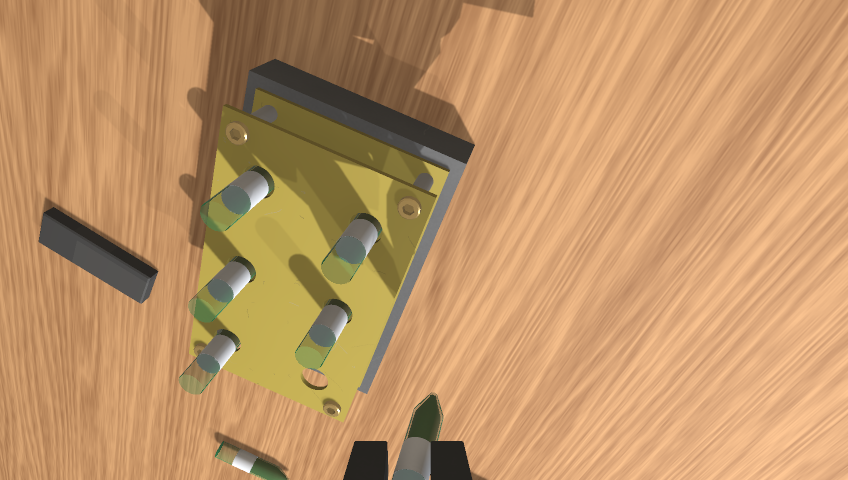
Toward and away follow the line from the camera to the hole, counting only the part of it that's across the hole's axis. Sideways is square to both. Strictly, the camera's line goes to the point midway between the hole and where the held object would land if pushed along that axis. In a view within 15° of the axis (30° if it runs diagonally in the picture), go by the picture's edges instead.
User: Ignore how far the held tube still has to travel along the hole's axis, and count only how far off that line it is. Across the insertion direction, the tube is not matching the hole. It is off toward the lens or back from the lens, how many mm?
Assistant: Toward the lens, 35.2 mm.
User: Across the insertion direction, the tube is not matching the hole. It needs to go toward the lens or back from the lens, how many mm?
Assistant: Back from the lens, 35.2 mm.
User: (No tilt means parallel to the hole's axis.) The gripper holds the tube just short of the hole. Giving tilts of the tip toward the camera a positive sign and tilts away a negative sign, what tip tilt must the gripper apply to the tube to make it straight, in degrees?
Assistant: +3°
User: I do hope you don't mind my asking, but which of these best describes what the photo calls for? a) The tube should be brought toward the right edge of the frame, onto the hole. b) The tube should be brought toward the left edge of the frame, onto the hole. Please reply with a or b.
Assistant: b
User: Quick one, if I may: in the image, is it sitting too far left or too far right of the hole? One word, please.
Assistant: right
